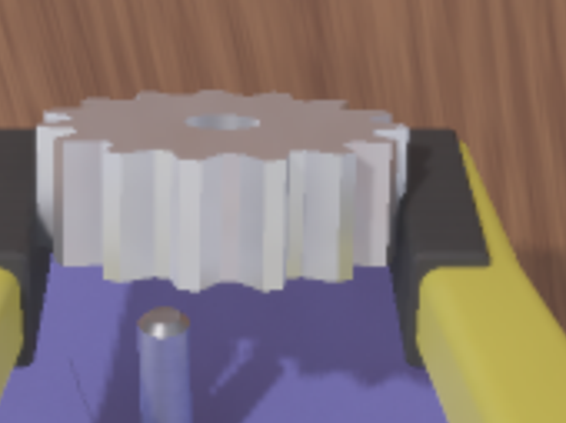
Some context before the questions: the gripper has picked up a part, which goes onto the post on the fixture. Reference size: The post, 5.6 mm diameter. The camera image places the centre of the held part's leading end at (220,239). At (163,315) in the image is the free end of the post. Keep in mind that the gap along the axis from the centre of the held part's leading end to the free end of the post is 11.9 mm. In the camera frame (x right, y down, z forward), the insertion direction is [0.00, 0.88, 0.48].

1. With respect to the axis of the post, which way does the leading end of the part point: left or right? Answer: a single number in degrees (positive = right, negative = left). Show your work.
Leading end at (220,239)
10 mm back along its center line: (221,143)
If it were straight, that would be at (220,152)
The difference has a component of 2.1 px right
At about 9.95 px/mm, that's 2.1 / 9.95 = 0.2 mm
Its back end leans asin(0.2 / 10) = 1° that way, so its leading end points left
Answer: -1

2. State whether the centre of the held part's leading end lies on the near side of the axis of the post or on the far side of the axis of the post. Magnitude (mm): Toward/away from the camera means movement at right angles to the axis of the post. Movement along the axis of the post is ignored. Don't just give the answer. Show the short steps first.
Leading end at (220,239), post at (163,315)
Gap along the axis ≈ 11.9 mm
Pushed straight on, it lands at (220,336)
Its miss has a component of 21.1 px to the near side
Scale that way ≈ 5.13 px/mm
Offset = 21.1 / 5.13 = 4.1 mm
Answer: 4.1 mm to the near side

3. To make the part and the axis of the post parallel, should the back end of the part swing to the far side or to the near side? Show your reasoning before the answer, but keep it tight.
If it were straight, the part would be seen about 60° from end-on
It's seen about 75° from end-on
Its back end leans 75 - 60 = 15° to the far side, so its leading end points to the near side
Answer: near side
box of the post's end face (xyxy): [147, 306, 180, 324]
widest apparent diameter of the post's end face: 33 px
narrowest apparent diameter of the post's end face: 18 px
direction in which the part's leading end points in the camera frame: [-0.02, 0.97, 0.23]
